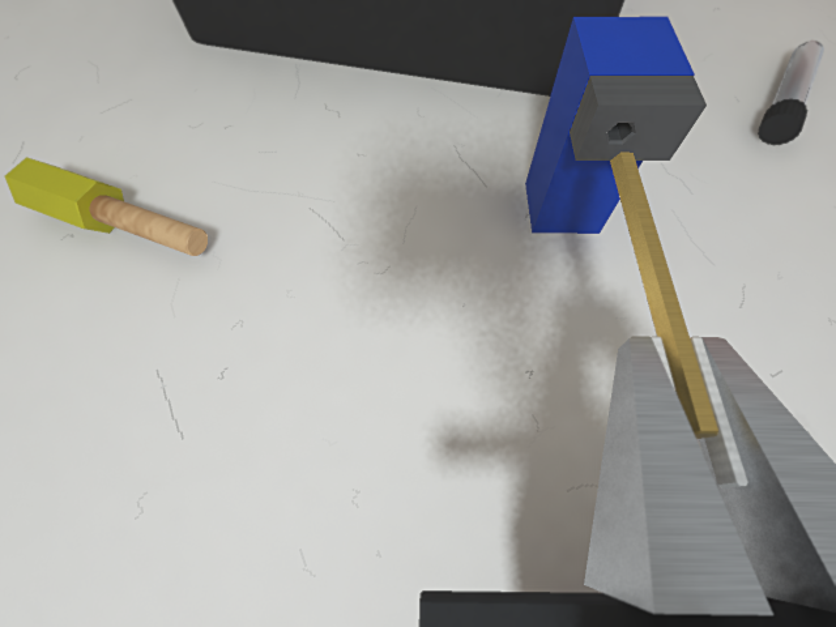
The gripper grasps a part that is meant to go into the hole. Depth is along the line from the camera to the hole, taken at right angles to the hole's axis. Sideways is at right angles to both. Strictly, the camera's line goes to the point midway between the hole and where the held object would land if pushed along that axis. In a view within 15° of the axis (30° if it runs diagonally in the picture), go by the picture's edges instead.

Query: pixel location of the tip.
[621, 159]
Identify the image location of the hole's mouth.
[620, 133]
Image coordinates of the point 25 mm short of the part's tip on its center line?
[643, 234]
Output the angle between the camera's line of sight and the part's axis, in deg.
47
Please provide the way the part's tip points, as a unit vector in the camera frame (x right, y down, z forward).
[0.01, -0.89, 0.45]
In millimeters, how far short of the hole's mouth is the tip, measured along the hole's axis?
12 mm
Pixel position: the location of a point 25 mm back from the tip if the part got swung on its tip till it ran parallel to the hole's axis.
[643, 233]
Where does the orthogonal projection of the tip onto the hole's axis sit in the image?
[629, 163]
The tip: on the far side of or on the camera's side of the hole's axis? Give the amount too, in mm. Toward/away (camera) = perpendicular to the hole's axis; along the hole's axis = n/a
2 mm to the camera's side
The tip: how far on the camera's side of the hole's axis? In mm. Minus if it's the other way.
2
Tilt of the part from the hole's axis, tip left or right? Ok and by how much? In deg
0°
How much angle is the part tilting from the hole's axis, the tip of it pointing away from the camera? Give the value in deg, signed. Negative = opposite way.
0
